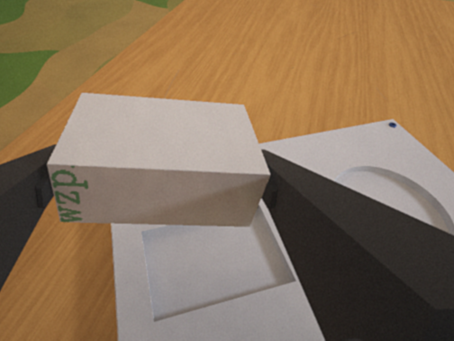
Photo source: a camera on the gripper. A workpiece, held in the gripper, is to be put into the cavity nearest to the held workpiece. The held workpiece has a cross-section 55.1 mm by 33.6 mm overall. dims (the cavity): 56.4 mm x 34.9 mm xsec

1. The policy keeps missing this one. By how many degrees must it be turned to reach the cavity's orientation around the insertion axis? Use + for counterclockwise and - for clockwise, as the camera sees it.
11.6°
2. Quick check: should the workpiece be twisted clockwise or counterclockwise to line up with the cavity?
counterclockwise
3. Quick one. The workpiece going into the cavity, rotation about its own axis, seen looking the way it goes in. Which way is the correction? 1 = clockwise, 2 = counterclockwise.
2
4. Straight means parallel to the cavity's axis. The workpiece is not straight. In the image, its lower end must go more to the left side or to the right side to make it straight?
right
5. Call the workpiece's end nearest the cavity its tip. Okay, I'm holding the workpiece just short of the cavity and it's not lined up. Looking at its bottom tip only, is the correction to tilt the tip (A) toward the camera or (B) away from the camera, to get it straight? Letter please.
B
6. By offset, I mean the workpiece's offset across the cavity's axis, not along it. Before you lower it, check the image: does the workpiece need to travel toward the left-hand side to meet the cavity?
No
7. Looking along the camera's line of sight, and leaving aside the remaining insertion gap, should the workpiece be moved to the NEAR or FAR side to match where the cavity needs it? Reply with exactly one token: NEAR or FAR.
NEAR
